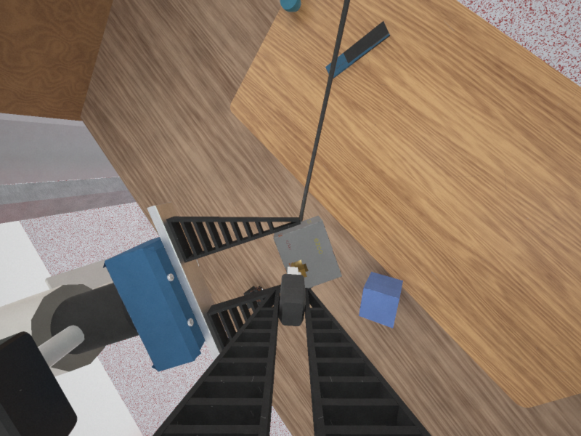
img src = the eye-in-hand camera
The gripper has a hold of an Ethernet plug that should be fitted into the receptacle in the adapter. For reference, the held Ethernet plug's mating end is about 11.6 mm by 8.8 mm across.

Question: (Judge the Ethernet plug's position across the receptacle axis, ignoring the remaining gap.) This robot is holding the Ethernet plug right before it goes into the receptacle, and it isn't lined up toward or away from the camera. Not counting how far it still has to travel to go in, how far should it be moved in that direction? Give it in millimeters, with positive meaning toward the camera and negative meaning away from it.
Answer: +2.0 mm
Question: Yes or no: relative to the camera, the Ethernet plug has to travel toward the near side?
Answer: Yes
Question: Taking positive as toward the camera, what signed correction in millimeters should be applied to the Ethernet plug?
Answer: +2.0 mm
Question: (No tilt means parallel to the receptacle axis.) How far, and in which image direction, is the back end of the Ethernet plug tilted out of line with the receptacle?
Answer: 1.8° to the left
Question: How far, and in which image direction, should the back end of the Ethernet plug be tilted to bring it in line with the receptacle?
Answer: 1.8° to the right
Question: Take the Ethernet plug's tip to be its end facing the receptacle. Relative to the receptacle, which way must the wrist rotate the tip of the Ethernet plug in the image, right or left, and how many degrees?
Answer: Left, 1.8 degrees
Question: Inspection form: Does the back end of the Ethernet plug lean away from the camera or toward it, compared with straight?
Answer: The back end leans 5.2° away from the camera.
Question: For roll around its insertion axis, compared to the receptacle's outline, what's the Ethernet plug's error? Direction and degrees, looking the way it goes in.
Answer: Clockwise 24.6°
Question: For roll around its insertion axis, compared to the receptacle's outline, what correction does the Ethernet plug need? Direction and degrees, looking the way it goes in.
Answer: Counterclockwise 24.6°
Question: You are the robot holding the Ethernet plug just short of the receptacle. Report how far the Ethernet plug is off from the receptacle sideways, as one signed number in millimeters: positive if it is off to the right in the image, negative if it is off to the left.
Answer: -4.8 mm
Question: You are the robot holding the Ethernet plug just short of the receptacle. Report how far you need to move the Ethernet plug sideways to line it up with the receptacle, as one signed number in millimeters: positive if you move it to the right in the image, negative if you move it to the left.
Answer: +4.8 mm
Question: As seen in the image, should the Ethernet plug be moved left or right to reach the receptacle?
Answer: Right
